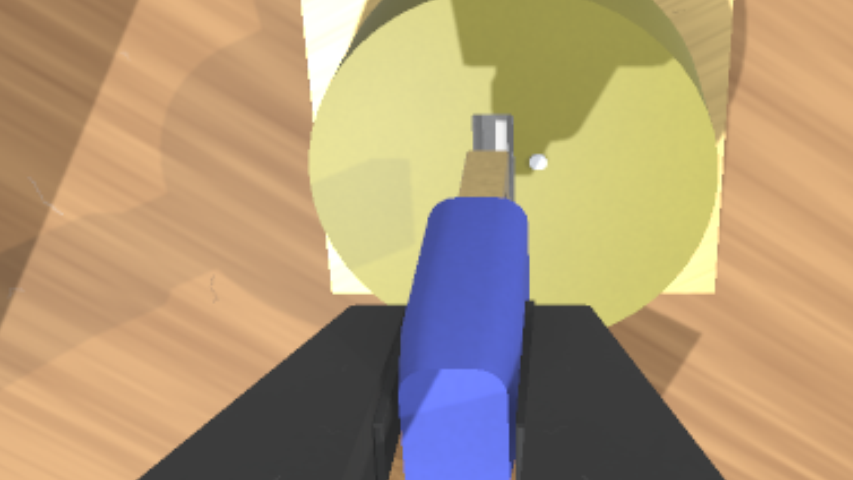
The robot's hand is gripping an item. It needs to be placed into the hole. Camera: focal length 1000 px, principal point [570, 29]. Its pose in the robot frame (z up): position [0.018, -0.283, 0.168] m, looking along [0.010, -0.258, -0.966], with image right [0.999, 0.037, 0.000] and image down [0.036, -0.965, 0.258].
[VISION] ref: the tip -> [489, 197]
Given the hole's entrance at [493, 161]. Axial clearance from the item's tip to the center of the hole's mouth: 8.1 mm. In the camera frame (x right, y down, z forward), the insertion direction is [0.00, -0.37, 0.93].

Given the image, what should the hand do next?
It's lined up and straight, so slide it straight in.

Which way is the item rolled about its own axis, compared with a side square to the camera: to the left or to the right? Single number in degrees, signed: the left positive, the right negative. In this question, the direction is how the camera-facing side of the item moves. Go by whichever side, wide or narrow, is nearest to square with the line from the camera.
9

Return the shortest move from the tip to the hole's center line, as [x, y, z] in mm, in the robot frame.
[-0.1, 0.0, 0.0]

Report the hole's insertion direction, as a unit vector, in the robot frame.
[0.00, 0.12, -0.99]

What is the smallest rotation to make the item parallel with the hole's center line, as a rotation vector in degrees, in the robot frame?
[0, 0, 0]
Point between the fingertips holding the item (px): [472, 326]
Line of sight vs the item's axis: 32°
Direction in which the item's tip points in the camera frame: [0.00, -0.37, 0.93]
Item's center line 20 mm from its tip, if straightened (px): [472, 313]
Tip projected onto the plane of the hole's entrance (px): [494, 161]
